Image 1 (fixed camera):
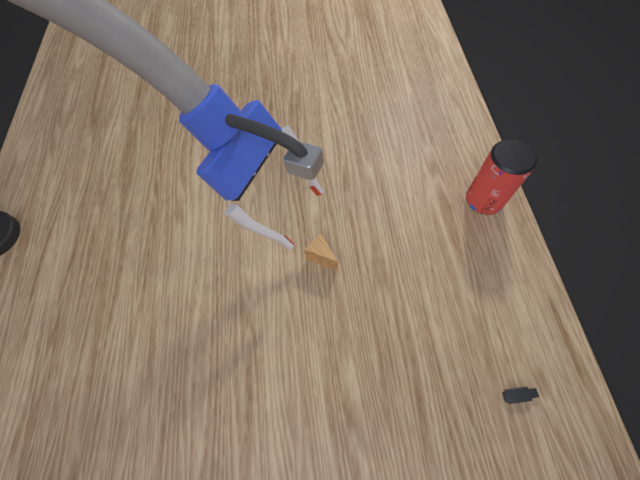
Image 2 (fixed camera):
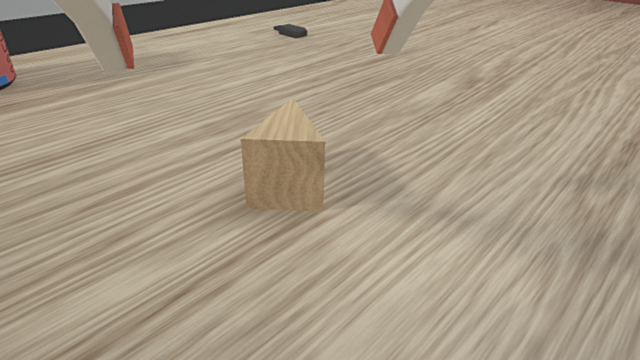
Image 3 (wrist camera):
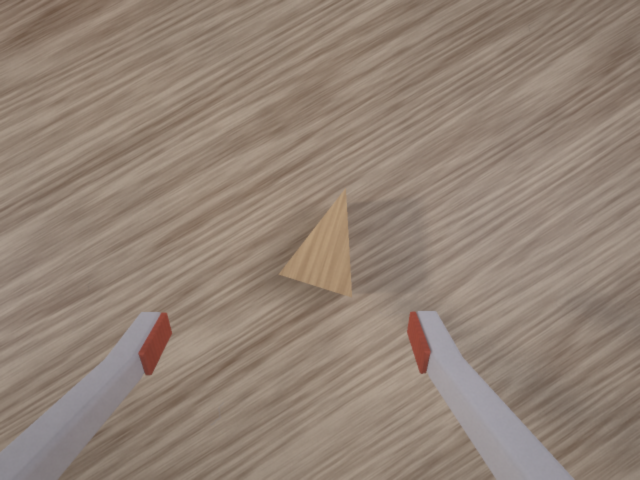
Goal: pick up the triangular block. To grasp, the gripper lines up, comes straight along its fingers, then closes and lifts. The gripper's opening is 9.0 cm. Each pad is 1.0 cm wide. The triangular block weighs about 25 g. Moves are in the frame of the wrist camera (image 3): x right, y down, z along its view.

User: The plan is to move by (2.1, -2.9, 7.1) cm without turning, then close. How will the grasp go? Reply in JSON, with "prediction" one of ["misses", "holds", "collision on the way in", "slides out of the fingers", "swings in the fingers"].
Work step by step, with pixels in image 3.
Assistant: Open fingertips: (258, 243) and (414, 243)
Their height above the table: 1.8 cm
Way in: clear.
The fingers overlap it by 3.1 cm from their tips.
Width at the pads: 3.0 cm
Once gripped, the pads press on it about 20° from head-on.
Weight: about 25 g
Center of mass: (324, 255)
The pads can hold that.
Answer: {"prediction": "holds"}
